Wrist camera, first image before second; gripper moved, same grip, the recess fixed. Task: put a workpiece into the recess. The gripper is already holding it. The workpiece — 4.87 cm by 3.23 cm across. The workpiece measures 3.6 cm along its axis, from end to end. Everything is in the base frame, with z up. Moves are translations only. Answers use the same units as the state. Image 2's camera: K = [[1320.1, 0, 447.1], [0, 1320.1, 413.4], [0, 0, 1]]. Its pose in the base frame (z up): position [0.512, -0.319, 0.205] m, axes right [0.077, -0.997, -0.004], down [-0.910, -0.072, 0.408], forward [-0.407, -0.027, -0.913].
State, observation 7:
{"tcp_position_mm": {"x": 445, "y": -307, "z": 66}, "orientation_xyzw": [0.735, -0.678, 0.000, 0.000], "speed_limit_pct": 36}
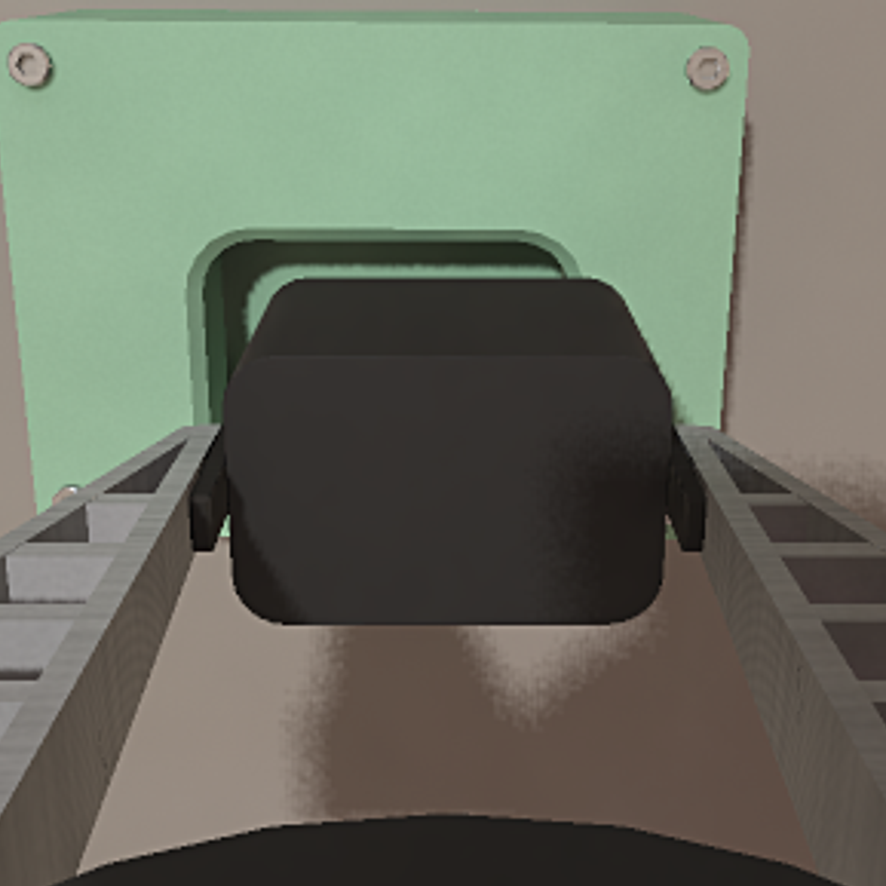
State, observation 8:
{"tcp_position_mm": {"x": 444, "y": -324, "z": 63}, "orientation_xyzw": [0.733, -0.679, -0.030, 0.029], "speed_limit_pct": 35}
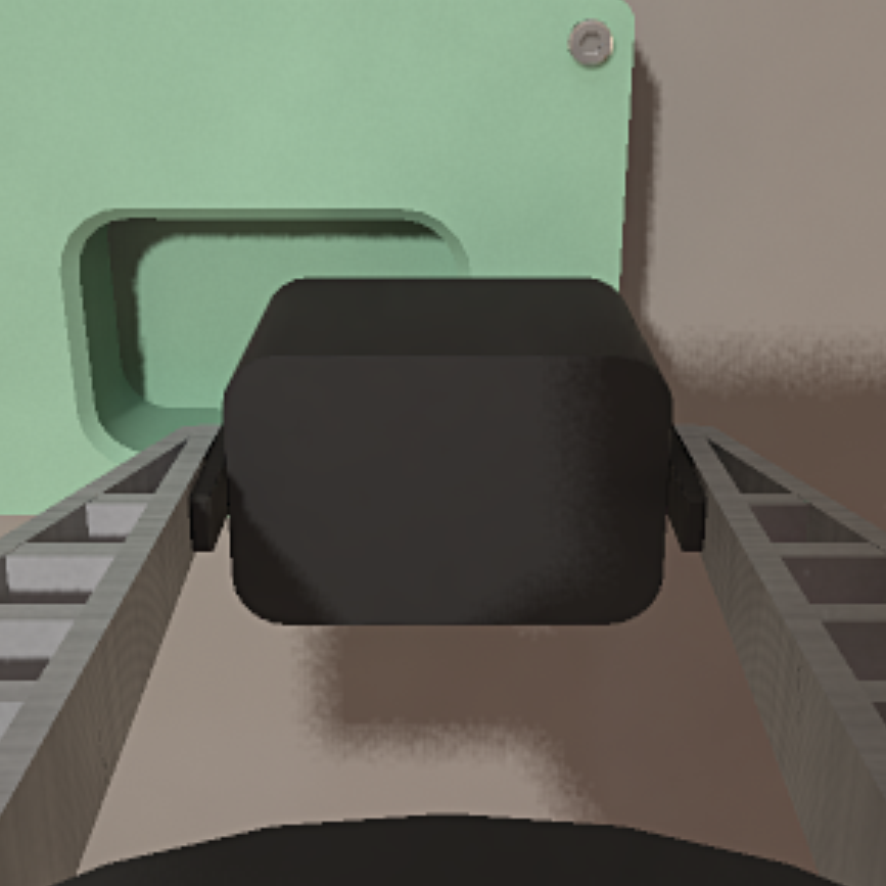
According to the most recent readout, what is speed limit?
35%
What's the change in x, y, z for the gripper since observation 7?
{"x": -1, "y": -17, "z": -3}
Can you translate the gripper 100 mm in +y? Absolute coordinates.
{"x": 444, "y": -224, "z": 63}
